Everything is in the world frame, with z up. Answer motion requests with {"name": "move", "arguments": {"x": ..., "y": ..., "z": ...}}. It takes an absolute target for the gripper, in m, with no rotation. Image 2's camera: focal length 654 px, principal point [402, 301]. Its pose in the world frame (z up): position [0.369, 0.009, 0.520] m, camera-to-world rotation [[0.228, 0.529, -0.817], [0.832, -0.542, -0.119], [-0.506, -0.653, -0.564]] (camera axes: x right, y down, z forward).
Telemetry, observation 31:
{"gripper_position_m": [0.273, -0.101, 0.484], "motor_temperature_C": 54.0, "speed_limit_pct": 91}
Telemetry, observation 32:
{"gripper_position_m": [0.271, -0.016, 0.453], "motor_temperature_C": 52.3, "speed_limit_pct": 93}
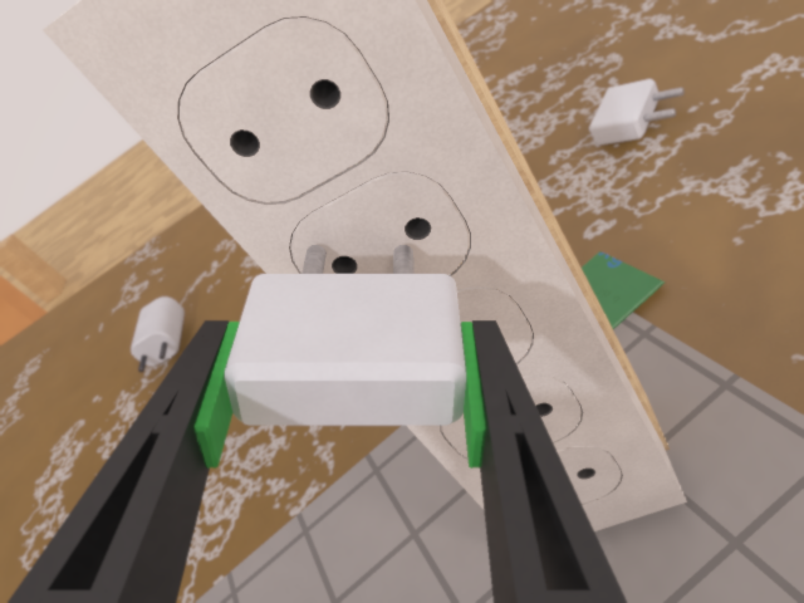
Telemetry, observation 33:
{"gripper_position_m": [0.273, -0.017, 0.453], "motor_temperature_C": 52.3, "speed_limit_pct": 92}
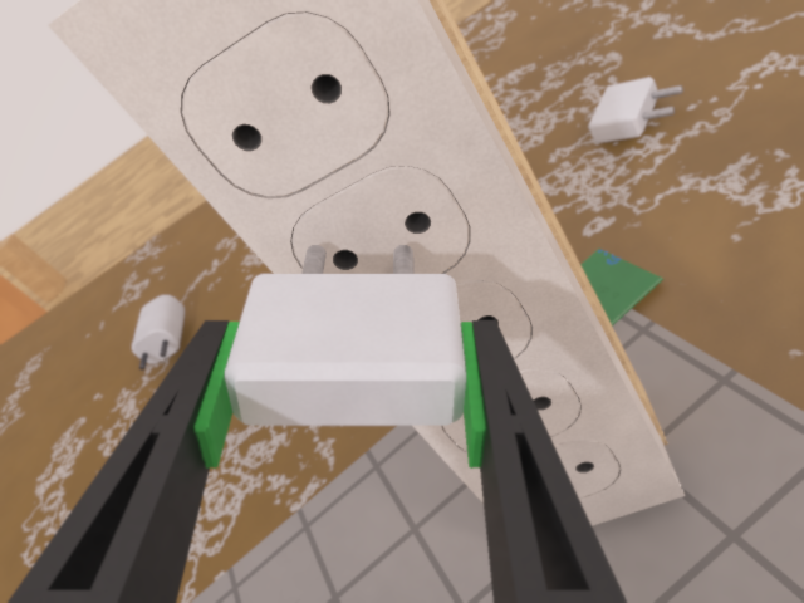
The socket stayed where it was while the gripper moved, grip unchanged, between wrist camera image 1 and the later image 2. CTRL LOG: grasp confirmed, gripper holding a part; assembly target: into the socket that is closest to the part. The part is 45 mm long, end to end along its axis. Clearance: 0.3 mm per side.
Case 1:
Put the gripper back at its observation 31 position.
{"name": "move", "arguments": {"x": 0.273, "y": -0.101, "z": 0.484}}
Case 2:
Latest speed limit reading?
92%
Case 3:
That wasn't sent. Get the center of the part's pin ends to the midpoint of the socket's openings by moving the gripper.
{"name": "move", "arguments": {"x": 0.270, "y": -0.012, "z": 0.451}}
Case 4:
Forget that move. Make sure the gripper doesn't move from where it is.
{"name": "move", "arguments": {"x": 0.273, "y": -0.017, "z": 0.453}}
